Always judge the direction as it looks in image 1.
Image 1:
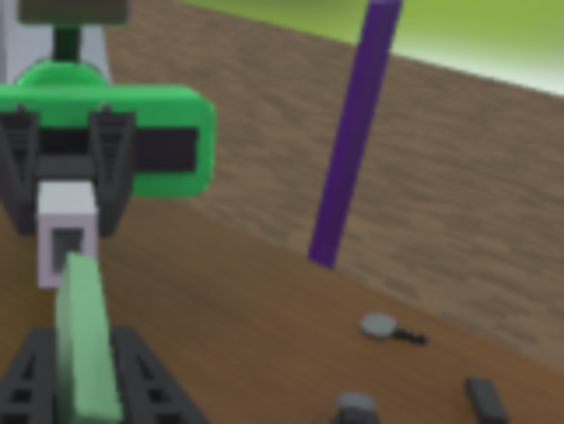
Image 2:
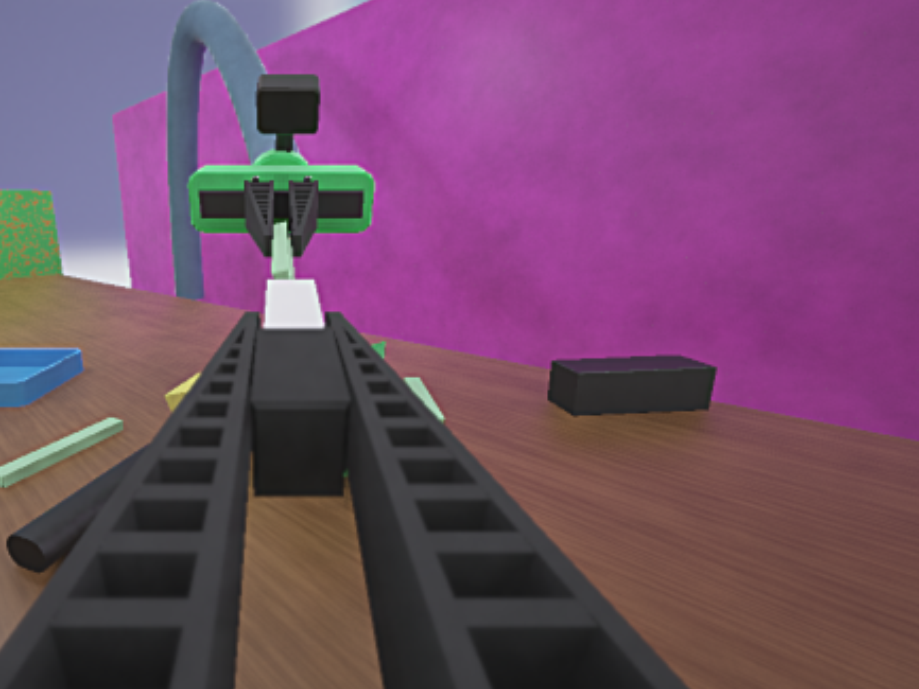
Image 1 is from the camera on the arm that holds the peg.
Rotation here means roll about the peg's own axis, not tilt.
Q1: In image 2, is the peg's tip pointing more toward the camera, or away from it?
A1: toward

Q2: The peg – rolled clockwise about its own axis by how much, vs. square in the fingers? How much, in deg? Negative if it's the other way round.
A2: 15
